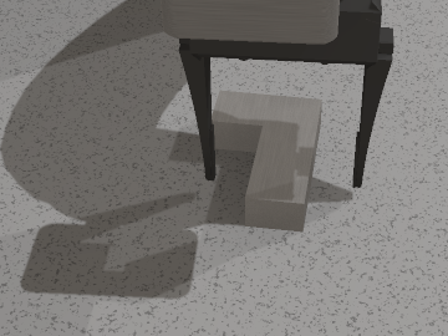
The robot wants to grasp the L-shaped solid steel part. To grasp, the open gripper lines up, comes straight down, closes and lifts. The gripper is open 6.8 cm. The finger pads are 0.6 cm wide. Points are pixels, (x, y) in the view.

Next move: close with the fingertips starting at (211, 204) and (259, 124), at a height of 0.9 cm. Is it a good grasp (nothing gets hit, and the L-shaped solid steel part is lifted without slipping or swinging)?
No.
